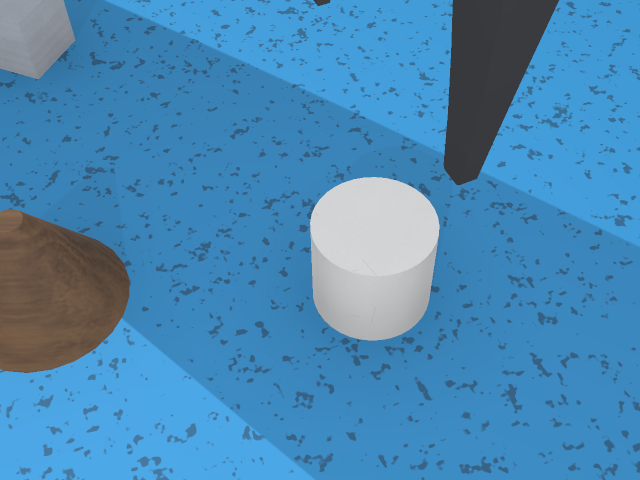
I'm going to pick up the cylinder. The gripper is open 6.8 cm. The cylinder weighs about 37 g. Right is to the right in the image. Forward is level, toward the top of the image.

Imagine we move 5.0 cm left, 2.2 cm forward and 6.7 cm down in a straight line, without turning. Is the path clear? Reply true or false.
true
